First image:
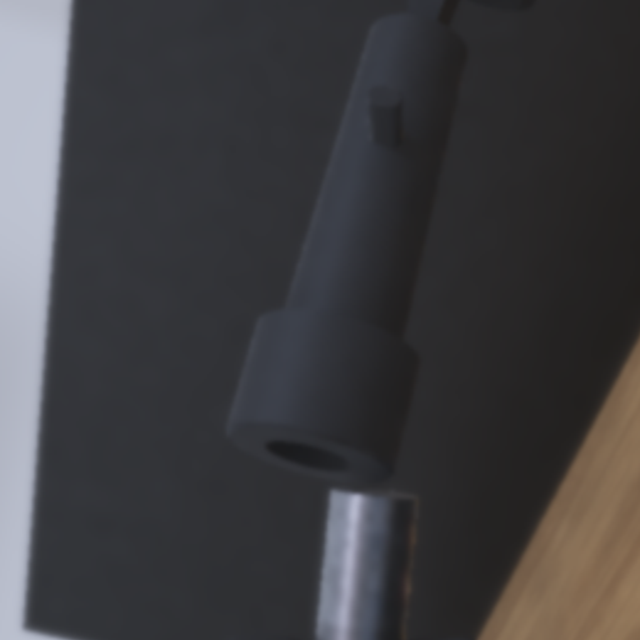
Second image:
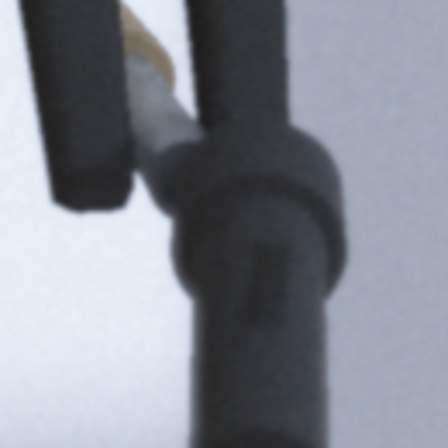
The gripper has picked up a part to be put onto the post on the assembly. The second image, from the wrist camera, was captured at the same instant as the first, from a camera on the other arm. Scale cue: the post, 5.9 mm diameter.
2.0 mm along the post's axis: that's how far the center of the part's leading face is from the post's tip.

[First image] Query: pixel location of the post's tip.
(375, 493)
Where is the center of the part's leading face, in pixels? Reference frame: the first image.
(309, 456)
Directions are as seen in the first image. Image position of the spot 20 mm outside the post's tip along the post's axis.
(404, 199)
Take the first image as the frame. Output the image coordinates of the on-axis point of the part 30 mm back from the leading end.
(409, 80)
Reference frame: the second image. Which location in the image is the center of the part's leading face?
(258, 192)
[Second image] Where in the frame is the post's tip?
(188, 181)
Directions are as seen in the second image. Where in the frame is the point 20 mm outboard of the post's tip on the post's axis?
(226, 243)
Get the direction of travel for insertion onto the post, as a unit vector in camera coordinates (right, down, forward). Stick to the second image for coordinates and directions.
[-0.18, -0.16, 0.97]
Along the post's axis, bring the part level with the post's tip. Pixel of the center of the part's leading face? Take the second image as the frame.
(254, 186)
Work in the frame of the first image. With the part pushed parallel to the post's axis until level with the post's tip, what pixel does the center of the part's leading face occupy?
(306, 485)
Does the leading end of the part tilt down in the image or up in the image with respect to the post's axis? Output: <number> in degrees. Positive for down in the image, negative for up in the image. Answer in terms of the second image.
-17
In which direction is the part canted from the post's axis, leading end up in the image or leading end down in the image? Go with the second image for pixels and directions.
Up
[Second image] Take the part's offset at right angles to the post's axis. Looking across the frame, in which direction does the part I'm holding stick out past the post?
To the right.
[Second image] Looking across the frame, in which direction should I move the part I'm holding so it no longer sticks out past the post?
To the left.
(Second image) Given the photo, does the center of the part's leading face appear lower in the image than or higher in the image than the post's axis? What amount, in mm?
Lower, 0.5 mm
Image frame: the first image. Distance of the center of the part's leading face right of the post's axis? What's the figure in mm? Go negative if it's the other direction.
-4.7
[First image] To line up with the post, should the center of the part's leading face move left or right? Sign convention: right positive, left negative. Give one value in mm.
4.7
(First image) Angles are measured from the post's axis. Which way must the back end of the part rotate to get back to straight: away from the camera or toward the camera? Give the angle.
Toward the camera, 17°
